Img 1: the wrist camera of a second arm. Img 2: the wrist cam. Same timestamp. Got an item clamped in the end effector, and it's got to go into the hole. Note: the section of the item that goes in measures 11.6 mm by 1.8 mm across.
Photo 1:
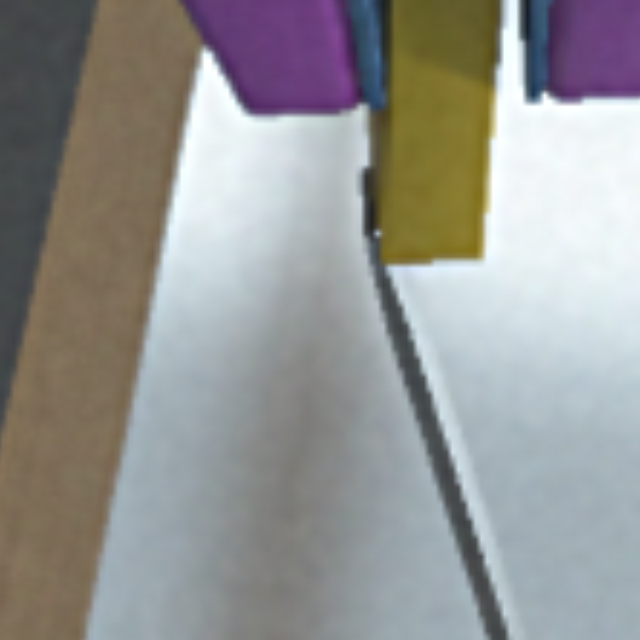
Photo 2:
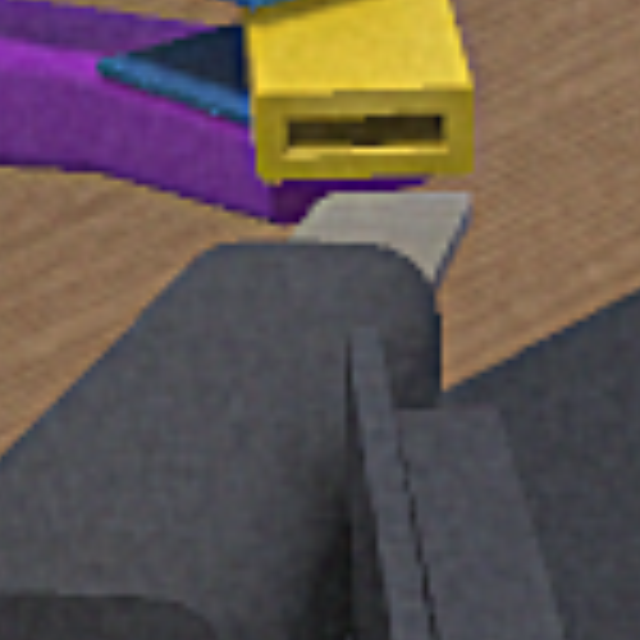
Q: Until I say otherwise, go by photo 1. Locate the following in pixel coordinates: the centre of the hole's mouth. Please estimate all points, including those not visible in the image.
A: (423, 184)
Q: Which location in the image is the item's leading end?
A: (367, 203)
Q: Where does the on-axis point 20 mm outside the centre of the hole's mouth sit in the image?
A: (413, 374)
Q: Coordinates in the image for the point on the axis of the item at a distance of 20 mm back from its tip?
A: (433, 406)
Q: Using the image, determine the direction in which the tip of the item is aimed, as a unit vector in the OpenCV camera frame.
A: [-0.23, -0.84, -0.49]
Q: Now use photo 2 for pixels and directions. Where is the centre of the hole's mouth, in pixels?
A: (365, 134)
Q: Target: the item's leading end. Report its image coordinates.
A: (404, 197)
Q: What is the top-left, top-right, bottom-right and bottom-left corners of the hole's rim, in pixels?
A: (287, 121), (444, 115), (444, 147), (287, 152)
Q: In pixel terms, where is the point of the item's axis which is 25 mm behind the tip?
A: (374, 243)
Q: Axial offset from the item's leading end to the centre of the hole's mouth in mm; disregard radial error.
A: 4.1 mm
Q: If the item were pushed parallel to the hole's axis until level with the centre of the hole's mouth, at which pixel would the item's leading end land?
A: (399, 177)
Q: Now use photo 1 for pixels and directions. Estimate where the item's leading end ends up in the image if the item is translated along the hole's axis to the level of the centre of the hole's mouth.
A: (369, 161)
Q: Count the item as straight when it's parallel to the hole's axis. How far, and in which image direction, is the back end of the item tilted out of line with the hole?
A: 17° to the right
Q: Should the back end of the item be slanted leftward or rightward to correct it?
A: It should be slanted leftward.
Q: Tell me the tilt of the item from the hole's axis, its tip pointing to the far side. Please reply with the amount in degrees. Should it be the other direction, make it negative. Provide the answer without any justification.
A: 8
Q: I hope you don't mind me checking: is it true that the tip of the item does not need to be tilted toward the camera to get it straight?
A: No
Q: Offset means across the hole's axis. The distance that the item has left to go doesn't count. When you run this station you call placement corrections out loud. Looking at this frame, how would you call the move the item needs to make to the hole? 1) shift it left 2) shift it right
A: 2
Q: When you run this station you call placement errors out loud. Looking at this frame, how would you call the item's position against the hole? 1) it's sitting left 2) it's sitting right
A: 1
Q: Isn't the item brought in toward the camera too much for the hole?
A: No
